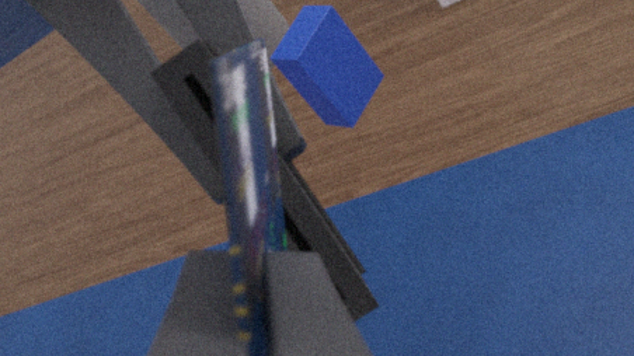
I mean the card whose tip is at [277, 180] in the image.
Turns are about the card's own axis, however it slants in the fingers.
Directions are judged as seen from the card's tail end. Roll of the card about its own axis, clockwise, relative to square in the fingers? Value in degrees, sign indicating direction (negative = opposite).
-8

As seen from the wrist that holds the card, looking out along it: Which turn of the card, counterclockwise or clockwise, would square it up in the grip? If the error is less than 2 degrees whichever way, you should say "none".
clockwise

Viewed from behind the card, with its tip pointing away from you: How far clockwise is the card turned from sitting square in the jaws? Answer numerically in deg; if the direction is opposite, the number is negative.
-8

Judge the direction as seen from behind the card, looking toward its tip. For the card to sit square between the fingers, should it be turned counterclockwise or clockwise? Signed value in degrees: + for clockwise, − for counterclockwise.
8
